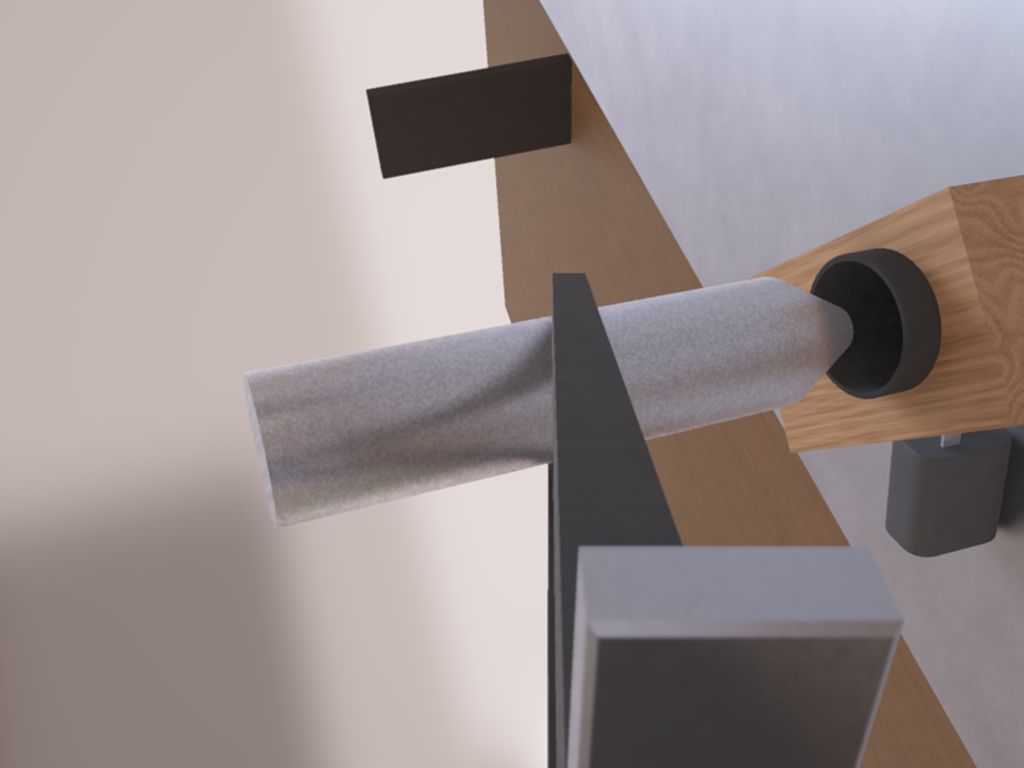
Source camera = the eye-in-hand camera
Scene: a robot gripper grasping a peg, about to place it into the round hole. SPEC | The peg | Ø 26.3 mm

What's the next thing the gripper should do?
It's lined up and straight, so push it straight in.

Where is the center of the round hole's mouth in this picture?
(853, 327)

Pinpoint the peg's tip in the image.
(838, 328)

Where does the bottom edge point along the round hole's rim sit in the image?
(867, 392)

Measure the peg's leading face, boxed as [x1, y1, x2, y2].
[823, 306, 853, 349]

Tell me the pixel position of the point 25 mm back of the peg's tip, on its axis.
(735, 350)

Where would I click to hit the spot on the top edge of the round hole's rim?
(839, 262)

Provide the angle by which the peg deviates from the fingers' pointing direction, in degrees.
68

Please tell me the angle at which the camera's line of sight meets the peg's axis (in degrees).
51

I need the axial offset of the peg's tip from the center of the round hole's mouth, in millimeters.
3.6

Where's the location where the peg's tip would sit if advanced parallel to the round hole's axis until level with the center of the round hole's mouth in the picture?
(852, 325)

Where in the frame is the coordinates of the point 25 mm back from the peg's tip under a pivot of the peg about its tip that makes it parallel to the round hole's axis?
(734, 350)

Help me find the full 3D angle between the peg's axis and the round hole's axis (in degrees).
0
